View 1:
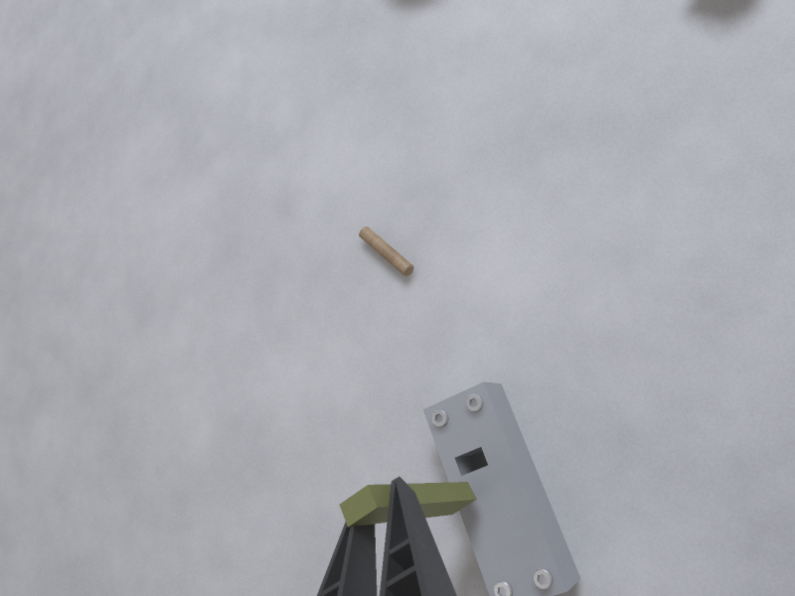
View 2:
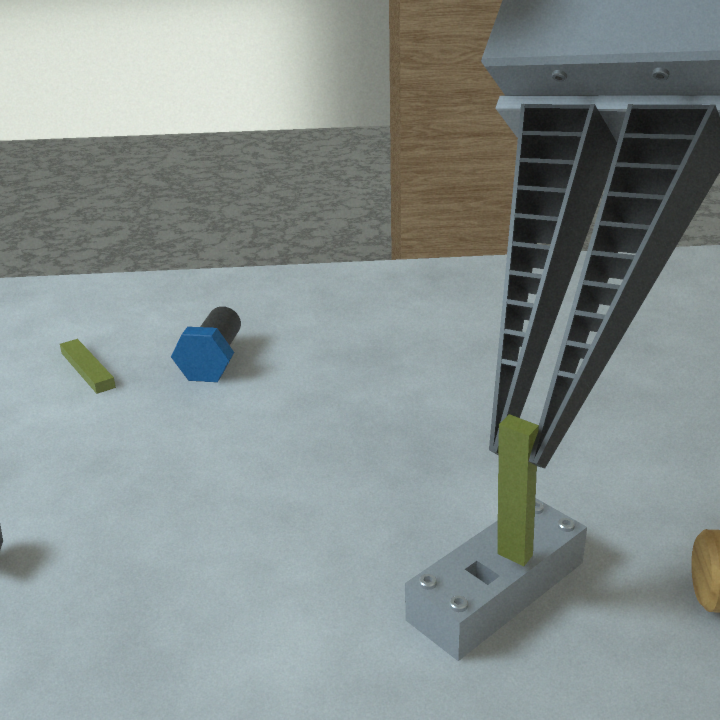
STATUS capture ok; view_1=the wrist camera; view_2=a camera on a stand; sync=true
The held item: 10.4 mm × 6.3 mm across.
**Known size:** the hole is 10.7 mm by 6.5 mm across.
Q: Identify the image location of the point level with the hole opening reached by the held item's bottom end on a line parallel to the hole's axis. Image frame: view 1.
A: [467, 496]
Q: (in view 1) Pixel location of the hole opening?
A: [471, 461]
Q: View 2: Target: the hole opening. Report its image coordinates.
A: [482, 572]
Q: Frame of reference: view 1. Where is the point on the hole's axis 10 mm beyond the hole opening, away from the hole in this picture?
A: [459, 463]
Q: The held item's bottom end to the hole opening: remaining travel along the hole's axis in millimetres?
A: 5.7 mm
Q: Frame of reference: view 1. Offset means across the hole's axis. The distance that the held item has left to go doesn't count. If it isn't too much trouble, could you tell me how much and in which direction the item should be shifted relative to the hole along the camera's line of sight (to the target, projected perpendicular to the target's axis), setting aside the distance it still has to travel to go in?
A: 4.5 mm toward the camera
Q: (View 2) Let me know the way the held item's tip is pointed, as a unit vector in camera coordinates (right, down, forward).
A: [0.08, 0.84, 0.54]
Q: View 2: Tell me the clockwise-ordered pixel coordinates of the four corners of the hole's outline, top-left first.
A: [464, 569], [476, 560], [500, 575], [487, 585]
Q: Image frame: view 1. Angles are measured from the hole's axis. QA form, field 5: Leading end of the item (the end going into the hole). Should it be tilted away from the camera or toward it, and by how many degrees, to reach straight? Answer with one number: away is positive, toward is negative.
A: 2°
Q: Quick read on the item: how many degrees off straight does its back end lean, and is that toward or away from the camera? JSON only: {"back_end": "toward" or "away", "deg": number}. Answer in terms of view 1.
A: {"back_end": "away", "deg": 2}
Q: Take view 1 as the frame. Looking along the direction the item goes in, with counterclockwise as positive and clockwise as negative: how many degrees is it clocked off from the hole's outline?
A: 10°
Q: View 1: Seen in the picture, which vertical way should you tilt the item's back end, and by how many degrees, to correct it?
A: Down, 5°
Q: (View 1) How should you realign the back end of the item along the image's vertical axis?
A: Tilt it down
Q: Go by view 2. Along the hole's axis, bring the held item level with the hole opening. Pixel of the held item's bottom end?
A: [514, 567]
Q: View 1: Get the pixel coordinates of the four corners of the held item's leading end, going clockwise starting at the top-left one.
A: [444, 497], [468, 481], [477, 499], [452, 514]
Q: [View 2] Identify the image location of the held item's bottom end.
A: [515, 554]
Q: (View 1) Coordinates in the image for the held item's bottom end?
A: [460, 498]
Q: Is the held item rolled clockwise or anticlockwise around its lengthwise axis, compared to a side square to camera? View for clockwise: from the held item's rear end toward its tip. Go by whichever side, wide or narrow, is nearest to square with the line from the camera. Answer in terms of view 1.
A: anticlockwise
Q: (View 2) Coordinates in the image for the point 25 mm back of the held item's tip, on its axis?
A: [516, 500]
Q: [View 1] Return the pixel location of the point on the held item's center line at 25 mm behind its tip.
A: [421, 501]
